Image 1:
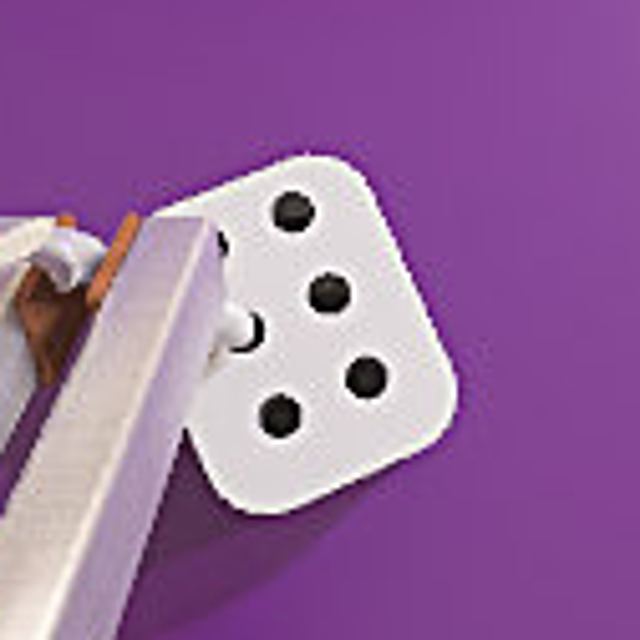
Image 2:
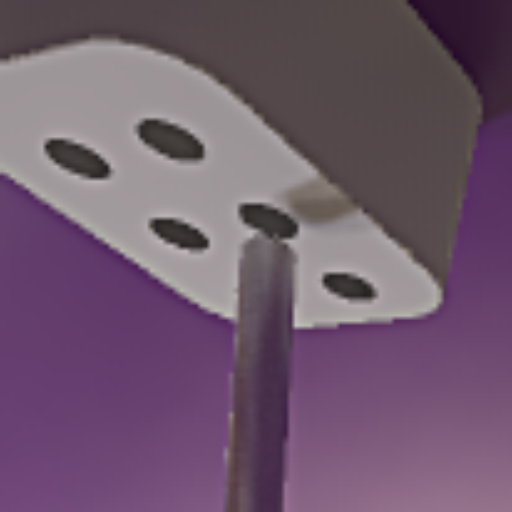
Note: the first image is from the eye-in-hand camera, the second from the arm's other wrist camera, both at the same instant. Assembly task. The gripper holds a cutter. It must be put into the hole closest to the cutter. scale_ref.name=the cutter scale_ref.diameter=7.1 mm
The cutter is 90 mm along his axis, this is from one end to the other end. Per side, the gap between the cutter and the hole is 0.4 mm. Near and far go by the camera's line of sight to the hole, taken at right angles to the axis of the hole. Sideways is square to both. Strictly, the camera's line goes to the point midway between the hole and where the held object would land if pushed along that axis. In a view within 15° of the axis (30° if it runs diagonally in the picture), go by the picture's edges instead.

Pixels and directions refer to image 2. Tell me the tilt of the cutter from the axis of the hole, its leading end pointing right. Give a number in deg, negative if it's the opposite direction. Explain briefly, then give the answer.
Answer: Leading end at (269, 248)
30 mm back along its center line: (256, 464)
If it were straight, that would be at (220, 462)
The difference has a component of 35.2 px right
At about 8.42 px/mm, that's 35.2 / 8.42 = 4.2 mm
Its back end leans asin(4.2 / 30) = 8° that way, so its leading end points left
Answer: -8
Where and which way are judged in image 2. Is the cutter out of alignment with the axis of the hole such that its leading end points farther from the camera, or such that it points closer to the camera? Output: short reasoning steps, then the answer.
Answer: If it were straight, the cutter would be seen about 64° from end-on
It's seen about 60° from end-on
Its back end leans 64 - 60 = 4° closer to the camera, so its leading end points farther from the camera
Answer: Farther
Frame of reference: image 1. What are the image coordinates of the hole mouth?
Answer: (242, 331)
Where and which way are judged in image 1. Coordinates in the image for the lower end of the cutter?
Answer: (235, 329)
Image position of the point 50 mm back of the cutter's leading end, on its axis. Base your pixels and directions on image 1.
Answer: (144, 292)
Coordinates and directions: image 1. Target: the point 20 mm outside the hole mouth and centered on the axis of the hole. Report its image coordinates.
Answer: (233, 317)
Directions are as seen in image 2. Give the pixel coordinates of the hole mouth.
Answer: (268, 221)
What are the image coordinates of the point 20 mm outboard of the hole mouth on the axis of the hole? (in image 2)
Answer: (236, 361)
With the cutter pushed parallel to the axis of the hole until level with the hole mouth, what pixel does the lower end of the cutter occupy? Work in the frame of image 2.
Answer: (275, 222)
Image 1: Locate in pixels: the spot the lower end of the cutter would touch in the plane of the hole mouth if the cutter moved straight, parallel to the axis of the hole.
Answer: (237, 331)
